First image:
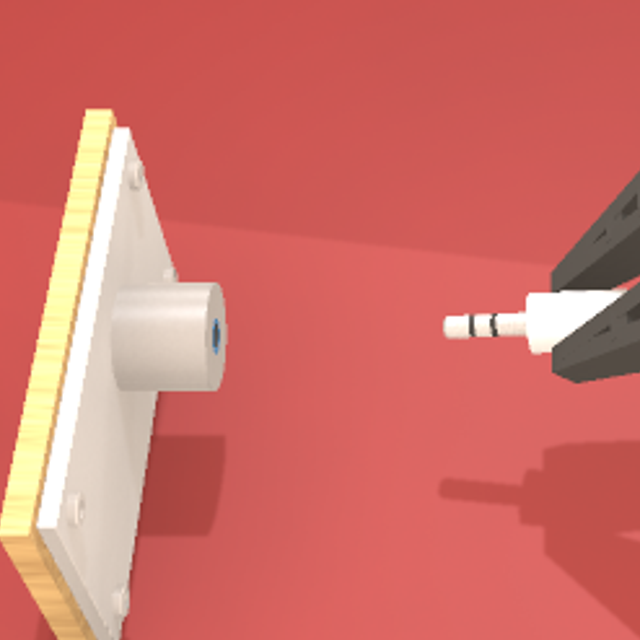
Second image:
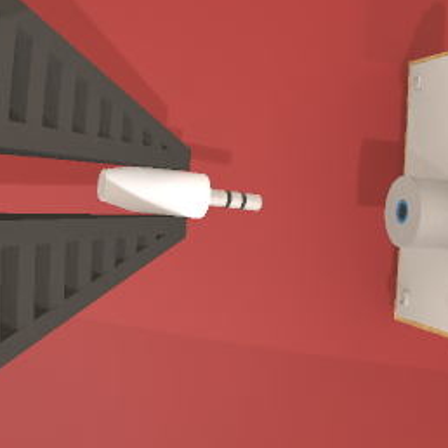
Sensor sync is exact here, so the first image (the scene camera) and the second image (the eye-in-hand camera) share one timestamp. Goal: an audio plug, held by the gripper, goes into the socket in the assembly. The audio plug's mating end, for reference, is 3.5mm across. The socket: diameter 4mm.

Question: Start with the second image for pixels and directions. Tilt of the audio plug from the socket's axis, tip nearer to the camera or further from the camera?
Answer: Further
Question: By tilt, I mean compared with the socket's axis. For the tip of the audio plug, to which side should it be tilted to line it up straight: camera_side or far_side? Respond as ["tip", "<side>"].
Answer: ["tip", "camera_side"]
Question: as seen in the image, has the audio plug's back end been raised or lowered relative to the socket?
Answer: it's been raised.
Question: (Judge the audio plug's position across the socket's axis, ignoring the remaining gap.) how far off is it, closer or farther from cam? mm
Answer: closer, 2.1 mm
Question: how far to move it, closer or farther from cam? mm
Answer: farther, 2.1 mm
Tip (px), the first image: (444, 327)
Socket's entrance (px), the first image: (216, 336)
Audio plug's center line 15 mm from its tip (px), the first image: (538, 323)
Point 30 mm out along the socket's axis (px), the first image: (401, 334)
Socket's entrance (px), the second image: (402, 211)
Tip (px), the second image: (259, 203)
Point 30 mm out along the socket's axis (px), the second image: (286, 204)
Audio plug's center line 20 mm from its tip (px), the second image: (174, 193)
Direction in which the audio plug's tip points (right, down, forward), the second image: [0.86, 0.09, 0.50]
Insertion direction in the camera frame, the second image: [0.93, 0.04, 0.36]
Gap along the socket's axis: 37.1 mm
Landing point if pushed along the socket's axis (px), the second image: (406, 211)
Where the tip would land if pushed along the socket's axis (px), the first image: (213, 329)
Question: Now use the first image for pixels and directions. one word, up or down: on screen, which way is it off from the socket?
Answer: up
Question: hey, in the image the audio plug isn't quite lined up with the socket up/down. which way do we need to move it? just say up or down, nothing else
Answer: down
